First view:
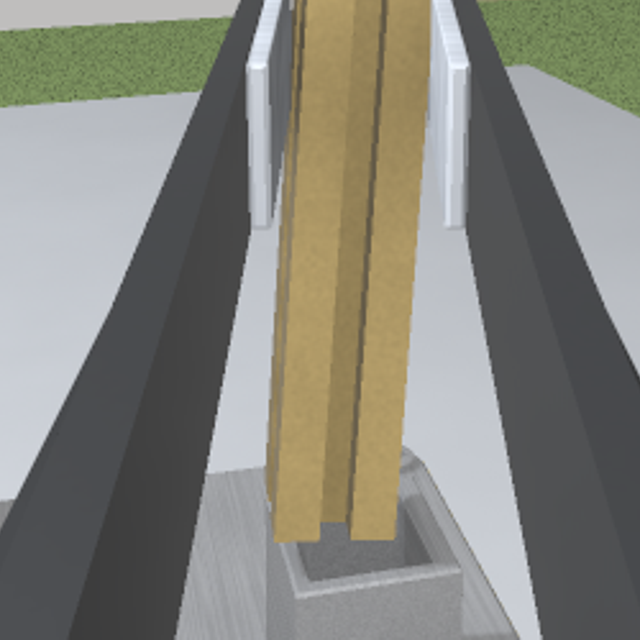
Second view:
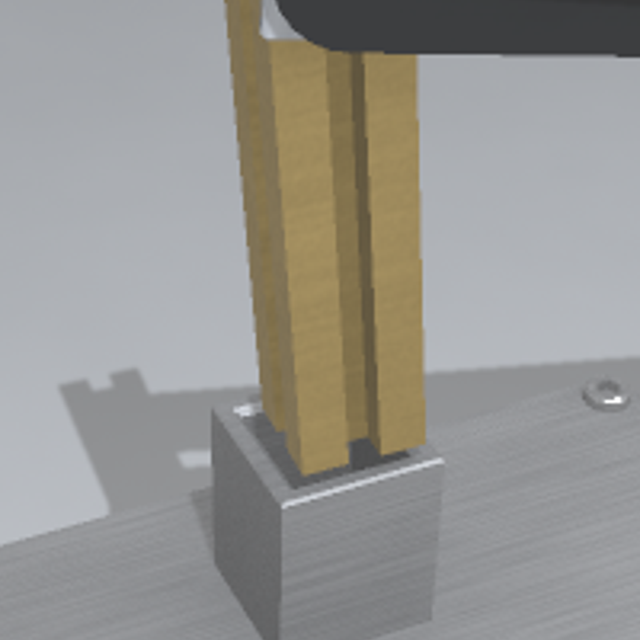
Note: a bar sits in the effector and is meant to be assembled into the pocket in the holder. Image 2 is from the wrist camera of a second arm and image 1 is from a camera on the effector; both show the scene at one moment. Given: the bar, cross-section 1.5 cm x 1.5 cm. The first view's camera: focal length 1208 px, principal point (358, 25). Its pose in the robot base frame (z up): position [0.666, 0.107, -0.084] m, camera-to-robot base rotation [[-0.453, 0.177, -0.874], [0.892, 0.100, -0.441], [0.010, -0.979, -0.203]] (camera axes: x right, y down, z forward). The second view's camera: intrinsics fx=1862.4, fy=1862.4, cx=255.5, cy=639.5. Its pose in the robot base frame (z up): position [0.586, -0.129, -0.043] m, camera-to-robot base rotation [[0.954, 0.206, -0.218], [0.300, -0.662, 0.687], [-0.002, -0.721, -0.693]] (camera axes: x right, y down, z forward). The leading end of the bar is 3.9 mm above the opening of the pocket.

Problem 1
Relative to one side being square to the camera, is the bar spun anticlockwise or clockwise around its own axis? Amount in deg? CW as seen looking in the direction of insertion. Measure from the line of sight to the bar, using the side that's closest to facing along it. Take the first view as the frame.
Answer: Anticlockwise, 9 deg

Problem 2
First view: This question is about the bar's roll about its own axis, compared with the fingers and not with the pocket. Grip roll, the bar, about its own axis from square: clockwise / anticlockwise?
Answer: Anticlockwise

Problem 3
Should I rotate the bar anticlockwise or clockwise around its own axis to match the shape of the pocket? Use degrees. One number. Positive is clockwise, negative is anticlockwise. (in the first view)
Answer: -6

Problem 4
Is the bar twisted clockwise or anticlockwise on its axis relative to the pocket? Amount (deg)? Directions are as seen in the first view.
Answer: Clockwise, 6 deg

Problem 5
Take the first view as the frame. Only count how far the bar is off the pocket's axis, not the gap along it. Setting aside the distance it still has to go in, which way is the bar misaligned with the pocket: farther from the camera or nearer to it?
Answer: Nearer

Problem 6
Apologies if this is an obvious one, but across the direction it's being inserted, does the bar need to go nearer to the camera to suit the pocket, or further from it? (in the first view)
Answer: further

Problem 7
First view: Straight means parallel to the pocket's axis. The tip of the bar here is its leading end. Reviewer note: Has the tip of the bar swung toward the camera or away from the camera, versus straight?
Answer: The tip has swung 4° toward the camera.

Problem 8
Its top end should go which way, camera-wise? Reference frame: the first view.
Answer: Toward the camera.

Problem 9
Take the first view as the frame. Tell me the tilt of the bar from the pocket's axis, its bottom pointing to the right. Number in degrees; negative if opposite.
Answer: -3
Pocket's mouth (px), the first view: (359, 530)
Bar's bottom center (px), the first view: (327, 508)
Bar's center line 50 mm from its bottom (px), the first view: (352, 130)
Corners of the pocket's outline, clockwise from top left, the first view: (290, 504), (399, 489), (433, 558), (314, 576)
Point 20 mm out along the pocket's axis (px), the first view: (361, 390)
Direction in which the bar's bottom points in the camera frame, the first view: [-0.07, 0.99, 0.14]
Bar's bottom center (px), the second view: (342, 425)
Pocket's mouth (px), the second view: (325, 430)
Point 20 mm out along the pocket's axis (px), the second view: (330, 289)
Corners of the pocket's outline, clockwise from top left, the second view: (241, 411), (355, 381), (412, 451), (294, 484)
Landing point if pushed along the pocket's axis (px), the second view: (341, 451)
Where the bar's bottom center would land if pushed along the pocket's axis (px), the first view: (327, 535)

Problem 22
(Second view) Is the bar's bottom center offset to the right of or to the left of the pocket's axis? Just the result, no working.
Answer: Right

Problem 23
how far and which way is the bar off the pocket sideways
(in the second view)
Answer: 1.9 mm right
